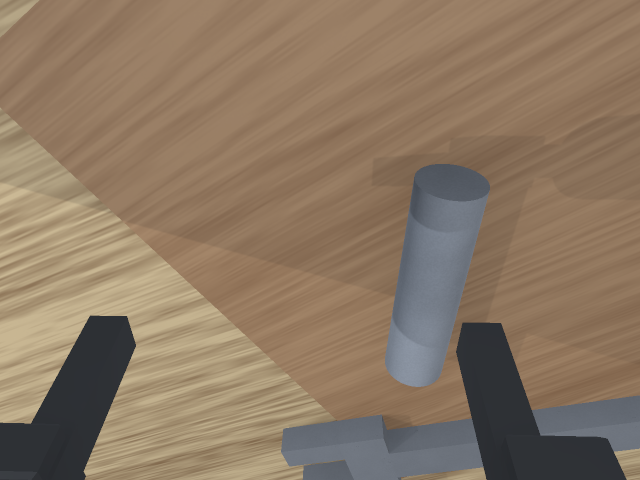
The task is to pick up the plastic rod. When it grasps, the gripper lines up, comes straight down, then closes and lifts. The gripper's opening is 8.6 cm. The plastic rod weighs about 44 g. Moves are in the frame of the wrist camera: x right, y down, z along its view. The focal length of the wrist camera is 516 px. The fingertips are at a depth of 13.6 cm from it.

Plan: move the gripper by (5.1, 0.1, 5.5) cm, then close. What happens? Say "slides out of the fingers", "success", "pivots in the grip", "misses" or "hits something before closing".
misses

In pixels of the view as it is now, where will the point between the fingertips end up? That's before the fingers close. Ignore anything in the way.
(439, 307)

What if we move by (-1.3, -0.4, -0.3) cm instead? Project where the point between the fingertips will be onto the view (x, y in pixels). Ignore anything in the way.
(241, 318)

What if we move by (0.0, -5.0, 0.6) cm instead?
(295, 146)

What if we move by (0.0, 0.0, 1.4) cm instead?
(296, 323)

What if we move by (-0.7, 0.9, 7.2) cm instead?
(284, 322)

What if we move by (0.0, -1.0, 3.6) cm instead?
(300, 283)

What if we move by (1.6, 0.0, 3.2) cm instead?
(348, 314)

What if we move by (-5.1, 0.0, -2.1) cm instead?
(58, 349)

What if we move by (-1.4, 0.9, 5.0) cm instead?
(263, 332)
